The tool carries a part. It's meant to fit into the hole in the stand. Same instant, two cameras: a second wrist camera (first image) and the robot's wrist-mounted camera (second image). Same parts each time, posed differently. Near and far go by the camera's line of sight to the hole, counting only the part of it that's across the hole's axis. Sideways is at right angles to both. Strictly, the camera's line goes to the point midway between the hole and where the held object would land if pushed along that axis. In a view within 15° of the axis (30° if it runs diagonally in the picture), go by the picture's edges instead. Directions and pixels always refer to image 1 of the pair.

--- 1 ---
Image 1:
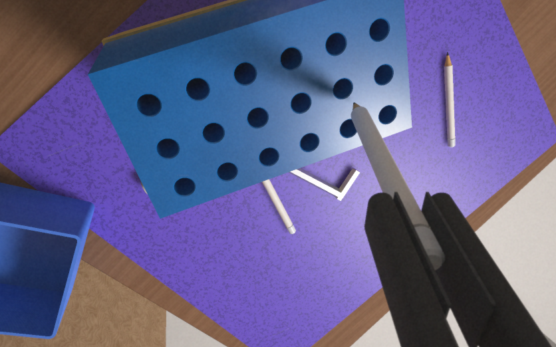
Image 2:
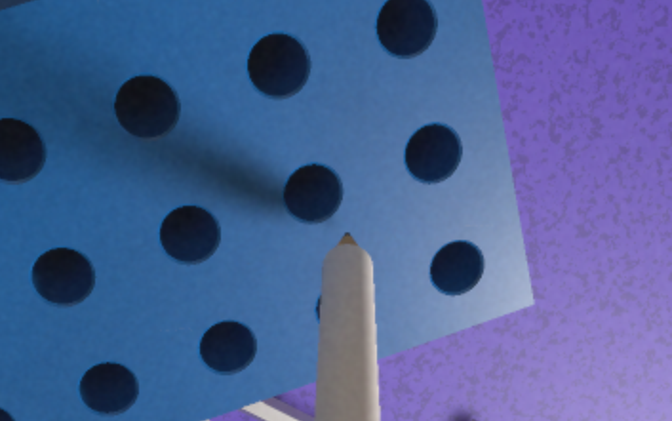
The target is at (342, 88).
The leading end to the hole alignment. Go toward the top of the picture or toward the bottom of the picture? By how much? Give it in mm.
2 mm up
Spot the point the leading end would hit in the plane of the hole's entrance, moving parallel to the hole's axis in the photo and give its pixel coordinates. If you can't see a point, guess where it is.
(351, 101)
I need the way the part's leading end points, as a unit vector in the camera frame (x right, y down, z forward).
[0.00, -0.51, 0.86]

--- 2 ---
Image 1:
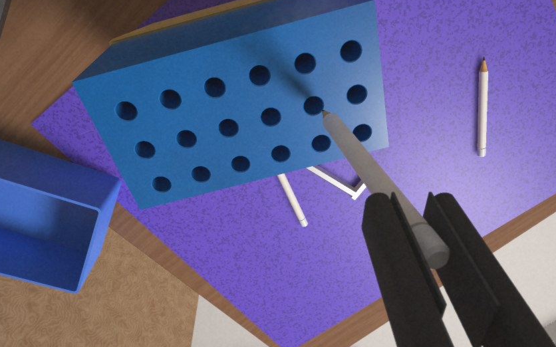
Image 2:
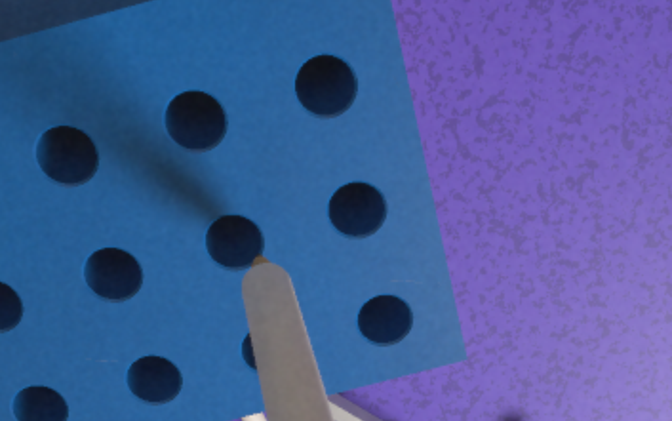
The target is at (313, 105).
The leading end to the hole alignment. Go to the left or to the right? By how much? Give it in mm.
3 mm left
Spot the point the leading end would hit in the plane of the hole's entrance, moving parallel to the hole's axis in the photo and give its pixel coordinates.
(321, 108)
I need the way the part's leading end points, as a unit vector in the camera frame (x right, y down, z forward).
[-0.16, -0.47, 0.87]

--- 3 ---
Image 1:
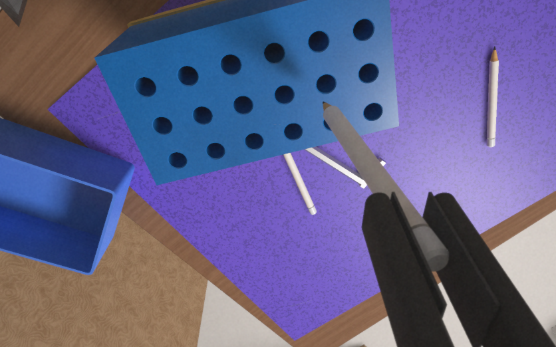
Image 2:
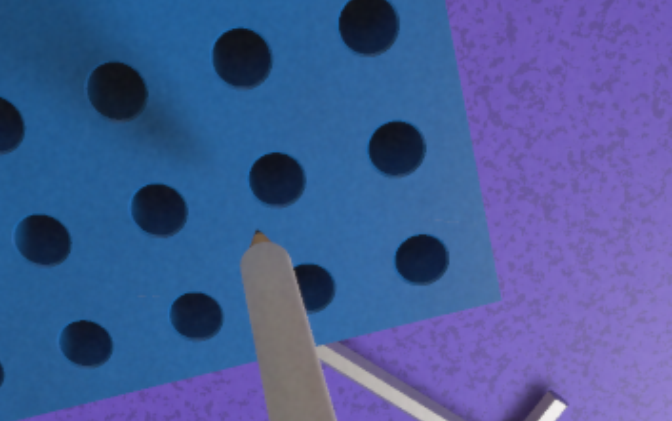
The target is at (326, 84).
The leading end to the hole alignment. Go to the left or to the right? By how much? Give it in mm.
5 mm right
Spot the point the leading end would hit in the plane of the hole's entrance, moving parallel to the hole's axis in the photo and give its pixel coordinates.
(318, 92)
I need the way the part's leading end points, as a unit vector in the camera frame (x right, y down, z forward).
[-0.16, -0.51, 0.84]
